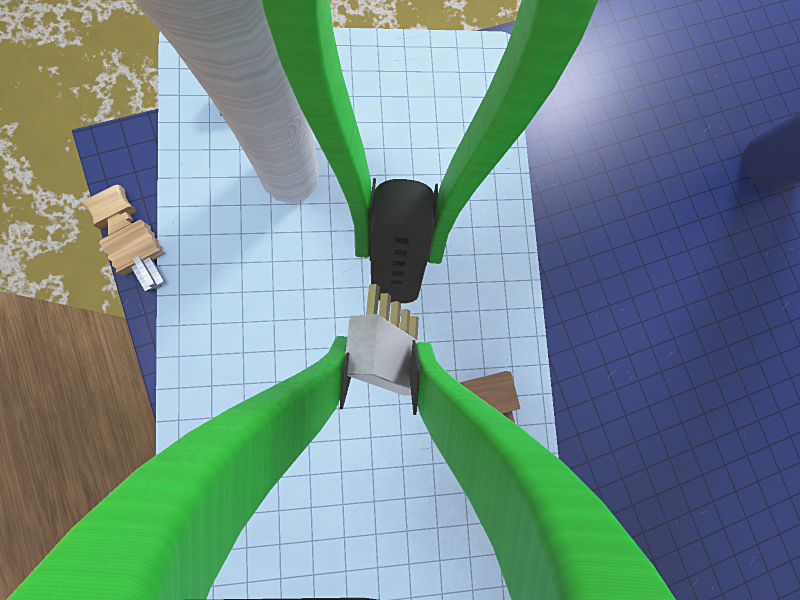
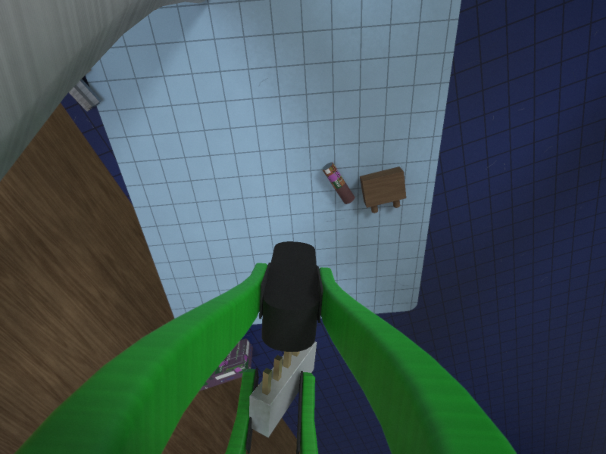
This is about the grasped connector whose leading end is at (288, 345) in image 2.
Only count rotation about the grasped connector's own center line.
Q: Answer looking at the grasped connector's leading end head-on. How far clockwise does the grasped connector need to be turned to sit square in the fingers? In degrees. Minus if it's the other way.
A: -26

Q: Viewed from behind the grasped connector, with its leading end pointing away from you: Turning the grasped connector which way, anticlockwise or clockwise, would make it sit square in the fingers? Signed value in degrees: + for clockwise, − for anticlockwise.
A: +26
